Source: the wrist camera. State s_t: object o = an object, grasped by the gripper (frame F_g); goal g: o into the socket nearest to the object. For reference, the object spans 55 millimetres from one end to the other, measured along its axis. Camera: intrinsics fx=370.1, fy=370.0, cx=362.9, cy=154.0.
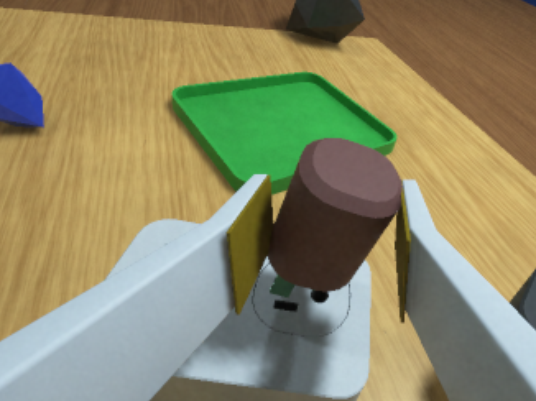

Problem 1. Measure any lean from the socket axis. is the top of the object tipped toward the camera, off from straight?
yes
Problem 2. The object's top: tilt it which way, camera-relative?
Away from the camera.
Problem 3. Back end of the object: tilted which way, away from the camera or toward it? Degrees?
Toward the camera, 3°
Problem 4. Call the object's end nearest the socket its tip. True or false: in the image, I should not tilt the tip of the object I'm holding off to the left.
True
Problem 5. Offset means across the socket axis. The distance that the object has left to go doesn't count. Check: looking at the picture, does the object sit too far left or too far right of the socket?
Too far left
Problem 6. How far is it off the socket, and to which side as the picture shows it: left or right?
2.8 mm to the left
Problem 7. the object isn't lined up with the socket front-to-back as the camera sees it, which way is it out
forward, toward the camera
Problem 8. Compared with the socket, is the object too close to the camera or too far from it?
Too close
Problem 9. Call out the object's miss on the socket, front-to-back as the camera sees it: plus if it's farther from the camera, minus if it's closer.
-2.7 mm
